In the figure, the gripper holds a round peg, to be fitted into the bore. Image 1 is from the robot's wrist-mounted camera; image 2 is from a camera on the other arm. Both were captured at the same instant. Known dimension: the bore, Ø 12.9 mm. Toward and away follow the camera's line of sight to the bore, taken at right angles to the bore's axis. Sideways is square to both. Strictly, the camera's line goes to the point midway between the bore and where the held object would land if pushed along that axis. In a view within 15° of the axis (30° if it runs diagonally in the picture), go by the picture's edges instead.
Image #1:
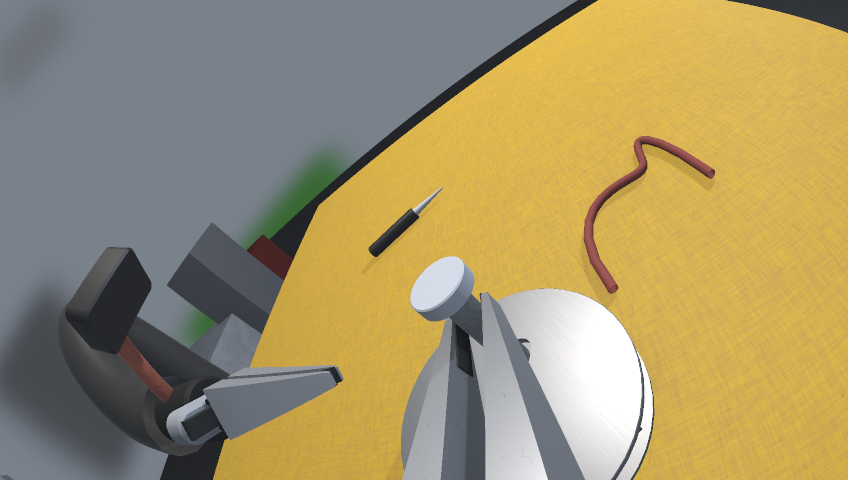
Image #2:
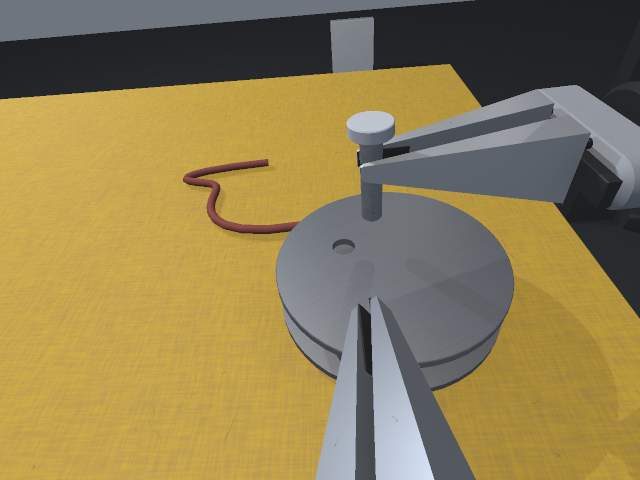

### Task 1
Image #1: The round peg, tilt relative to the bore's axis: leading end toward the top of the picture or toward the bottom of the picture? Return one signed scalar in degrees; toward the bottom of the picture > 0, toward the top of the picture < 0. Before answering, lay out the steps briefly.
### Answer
Leading end at [519, 360]
50 mm back along its center line: [446, 292]
If it were straight, that would be at [446, 295]
The difference has a component of 2.2 px toward the top of the picture
At about 3.07 px/mm, that's 2.2 / 3.07 = 0.7 mm
Its back end leans asin(0.7 / 50) = 1° that way, so its leading end points toward the bottom of the picture
Answer: 1

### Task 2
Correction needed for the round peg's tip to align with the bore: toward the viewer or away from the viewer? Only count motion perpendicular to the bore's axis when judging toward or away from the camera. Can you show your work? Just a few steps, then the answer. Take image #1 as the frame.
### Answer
Image #1: leading end at [519, 360], bore at [518, 350]
Image #2: leading end at [371, 216], bore at [343, 246]
Let g be the gap along the axis, d the offset away from image #1's camera, and s the offset downward in image #1
s ≈ 3.0 mm
In image #1 it looks -3.1 mm out along the axis: 0.64 g + 0.76 d - 0.01 s = -3.1
In image #2 it looks 15.6 mm out along the axis: 0.72 g - 0.36 d - 0.59 s = 15.6
Solving: g = 15.6 mm, d = -17.1 mm
Answer: Away

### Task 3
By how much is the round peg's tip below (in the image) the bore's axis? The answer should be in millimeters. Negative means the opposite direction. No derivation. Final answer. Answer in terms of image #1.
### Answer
3.0
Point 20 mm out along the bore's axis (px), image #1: [497, 330]
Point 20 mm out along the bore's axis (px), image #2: [342, 219]
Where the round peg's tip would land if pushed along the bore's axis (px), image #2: [371, 237]
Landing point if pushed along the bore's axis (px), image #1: [535, 374]

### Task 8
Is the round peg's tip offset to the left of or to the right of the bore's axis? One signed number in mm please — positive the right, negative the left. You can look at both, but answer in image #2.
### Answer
15.8

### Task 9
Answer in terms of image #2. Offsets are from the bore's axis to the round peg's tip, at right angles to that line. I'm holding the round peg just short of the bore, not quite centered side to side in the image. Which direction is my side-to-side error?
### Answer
Rightward.
